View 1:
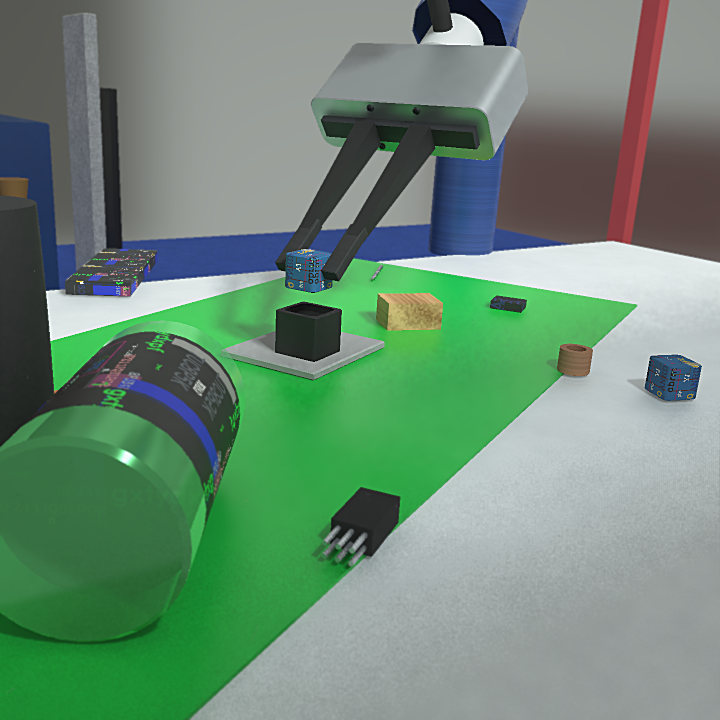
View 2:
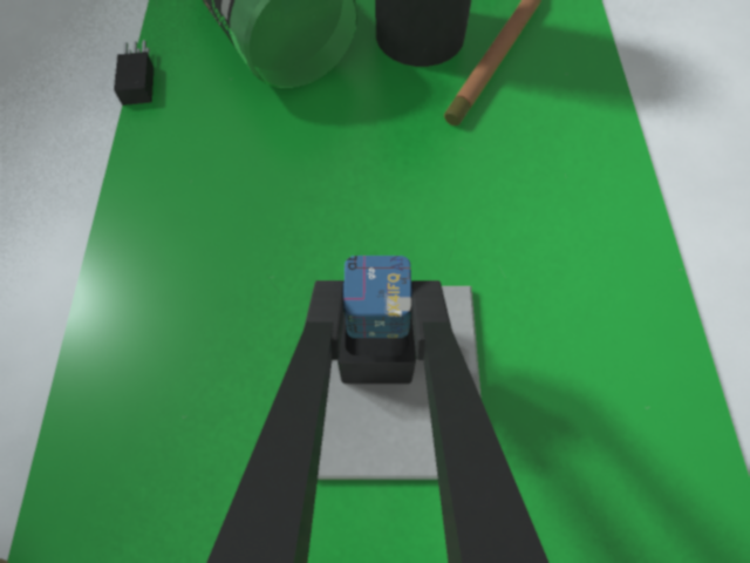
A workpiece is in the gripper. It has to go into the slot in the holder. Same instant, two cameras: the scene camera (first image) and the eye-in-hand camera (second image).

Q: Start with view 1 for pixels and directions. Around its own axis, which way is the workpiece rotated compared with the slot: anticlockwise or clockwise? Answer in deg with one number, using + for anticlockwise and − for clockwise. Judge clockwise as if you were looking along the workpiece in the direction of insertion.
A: 0

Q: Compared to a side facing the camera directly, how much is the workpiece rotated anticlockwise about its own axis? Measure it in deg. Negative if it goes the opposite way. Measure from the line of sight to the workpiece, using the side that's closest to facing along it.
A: -34

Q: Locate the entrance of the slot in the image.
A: (309, 309)

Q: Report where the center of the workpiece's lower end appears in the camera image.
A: (308, 287)

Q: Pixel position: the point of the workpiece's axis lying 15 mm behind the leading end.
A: (309, 262)

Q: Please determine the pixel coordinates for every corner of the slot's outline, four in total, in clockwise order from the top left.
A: (281, 309), (304, 302), (336, 309), (314, 316)

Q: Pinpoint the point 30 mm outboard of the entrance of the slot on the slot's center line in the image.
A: (311, 260)

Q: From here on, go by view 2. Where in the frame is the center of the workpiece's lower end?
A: (377, 309)

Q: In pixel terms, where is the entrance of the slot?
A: (376, 326)

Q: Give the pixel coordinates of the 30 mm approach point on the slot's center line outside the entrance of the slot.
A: (376, 291)

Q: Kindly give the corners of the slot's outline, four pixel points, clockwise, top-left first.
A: (346, 297), (407, 297), (408, 355), (344, 355)

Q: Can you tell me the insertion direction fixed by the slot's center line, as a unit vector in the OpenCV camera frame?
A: [0.00, 0.46, 0.89]

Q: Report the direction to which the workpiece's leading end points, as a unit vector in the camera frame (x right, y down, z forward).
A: [0.00, 0.46, 0.89]

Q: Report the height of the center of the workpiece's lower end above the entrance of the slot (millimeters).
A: 13.7

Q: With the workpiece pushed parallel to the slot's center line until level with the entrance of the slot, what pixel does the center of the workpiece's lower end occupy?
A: (377, 324)

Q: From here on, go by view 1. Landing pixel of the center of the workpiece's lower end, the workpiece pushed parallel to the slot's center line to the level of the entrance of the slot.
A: (308, 309)
